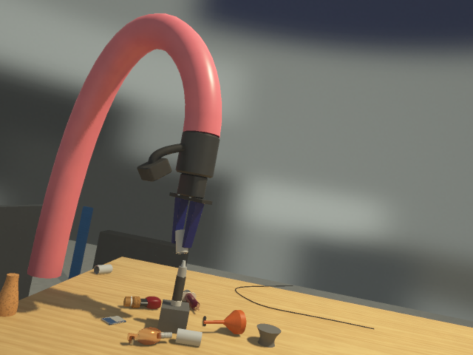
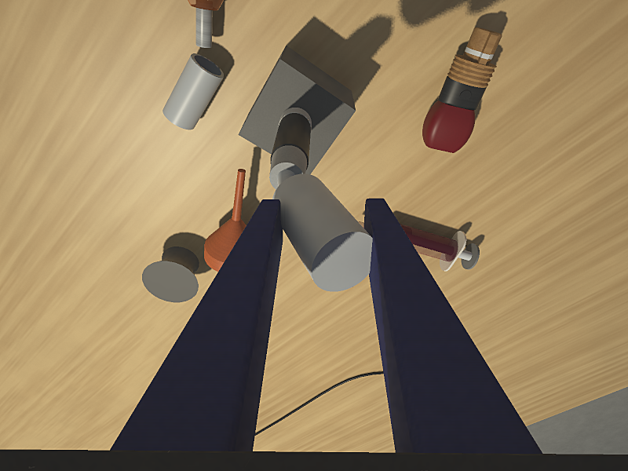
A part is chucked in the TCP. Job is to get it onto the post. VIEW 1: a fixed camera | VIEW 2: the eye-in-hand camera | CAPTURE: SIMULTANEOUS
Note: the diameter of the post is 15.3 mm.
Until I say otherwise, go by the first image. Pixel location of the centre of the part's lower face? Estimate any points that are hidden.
[182, 252]
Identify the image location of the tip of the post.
[184, 260]
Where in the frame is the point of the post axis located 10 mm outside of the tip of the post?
[185, 254]
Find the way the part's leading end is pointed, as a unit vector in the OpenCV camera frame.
[0.09, 0.94, -0.32]
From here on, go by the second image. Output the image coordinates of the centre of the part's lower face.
[299, 200]
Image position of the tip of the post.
[284, 190]
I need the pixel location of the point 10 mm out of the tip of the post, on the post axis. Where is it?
[282, 204]
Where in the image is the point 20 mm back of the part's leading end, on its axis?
[321, 229]
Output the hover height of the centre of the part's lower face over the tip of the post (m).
0.012
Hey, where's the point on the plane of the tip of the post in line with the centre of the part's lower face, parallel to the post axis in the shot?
[300, 184]
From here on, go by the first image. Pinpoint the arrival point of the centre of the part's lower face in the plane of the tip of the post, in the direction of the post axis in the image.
[180, 259]
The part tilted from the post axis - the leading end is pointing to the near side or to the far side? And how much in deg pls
18 degrees to the near side
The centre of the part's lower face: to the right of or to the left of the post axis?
Left
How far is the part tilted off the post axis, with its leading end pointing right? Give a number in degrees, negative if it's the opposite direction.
13
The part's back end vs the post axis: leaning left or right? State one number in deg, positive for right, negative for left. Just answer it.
-13
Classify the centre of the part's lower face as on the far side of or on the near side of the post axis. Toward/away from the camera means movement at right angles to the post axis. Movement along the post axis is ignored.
Far side
